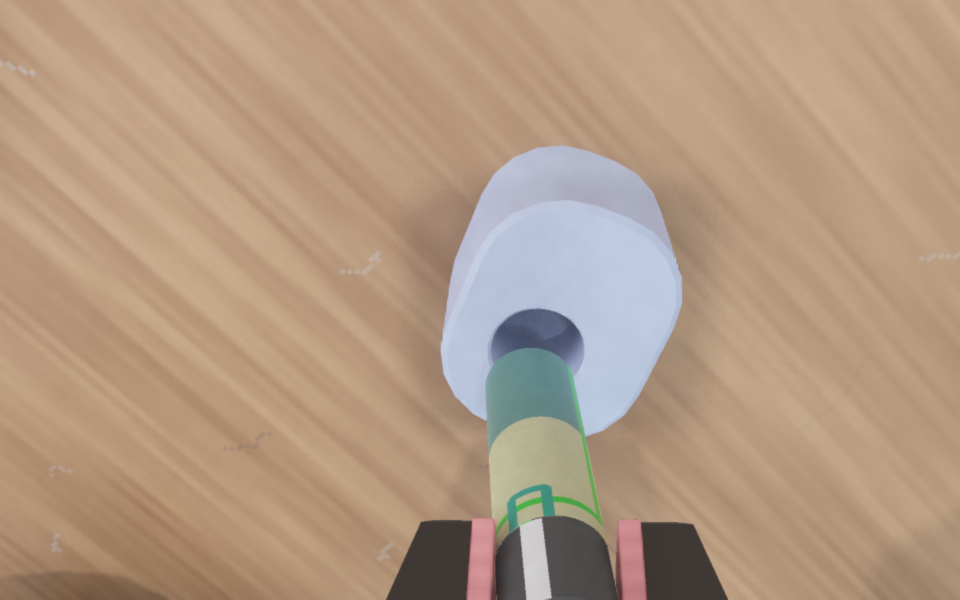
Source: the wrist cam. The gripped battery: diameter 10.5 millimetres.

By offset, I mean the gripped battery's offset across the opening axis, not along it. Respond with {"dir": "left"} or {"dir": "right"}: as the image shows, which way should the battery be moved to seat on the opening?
{"dir": "right"}

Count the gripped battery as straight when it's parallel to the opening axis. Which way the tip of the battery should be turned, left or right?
It should be turned to the right.

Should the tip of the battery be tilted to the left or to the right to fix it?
The tip should be tilted to the right.

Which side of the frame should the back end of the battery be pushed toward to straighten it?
Left
